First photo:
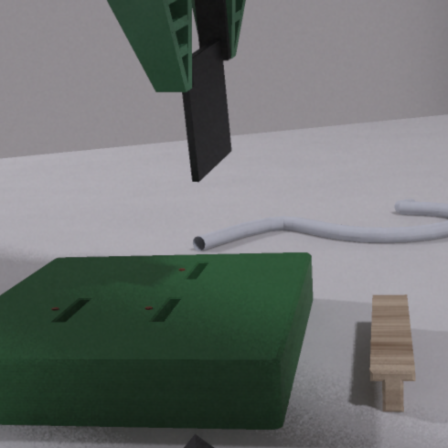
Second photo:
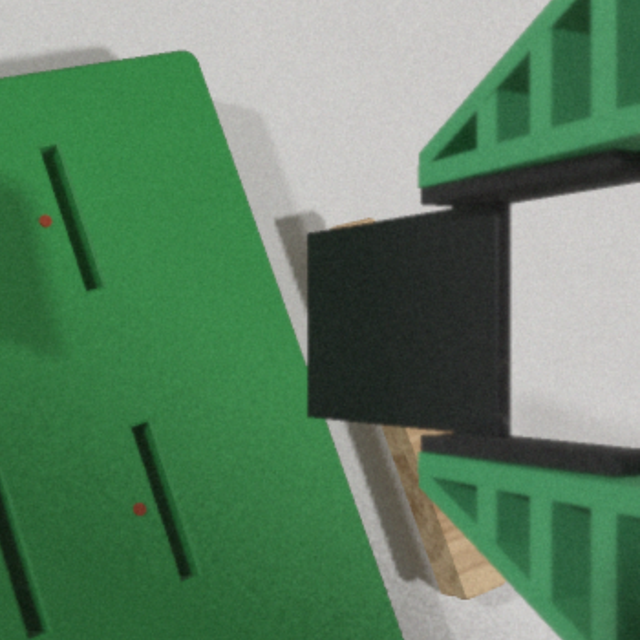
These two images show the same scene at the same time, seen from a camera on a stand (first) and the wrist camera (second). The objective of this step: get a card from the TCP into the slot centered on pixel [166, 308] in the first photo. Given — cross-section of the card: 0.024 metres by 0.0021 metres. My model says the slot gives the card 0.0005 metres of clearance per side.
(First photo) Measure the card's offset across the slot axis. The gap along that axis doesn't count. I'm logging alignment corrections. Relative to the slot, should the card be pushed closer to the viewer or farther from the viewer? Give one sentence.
It should be pushed closer to the viewer.

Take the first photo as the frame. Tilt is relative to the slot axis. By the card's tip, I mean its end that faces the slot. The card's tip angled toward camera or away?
away

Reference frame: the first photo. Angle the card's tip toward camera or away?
toward

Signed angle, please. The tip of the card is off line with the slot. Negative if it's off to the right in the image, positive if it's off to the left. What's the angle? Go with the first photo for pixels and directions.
-3.1°

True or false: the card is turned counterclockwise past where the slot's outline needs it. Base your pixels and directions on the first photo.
False

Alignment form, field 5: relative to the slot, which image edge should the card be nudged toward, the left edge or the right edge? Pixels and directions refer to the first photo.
Left edge

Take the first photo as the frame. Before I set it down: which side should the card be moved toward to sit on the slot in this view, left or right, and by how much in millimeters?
Left, 14.4 millimeters

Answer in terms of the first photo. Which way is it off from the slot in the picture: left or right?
Right
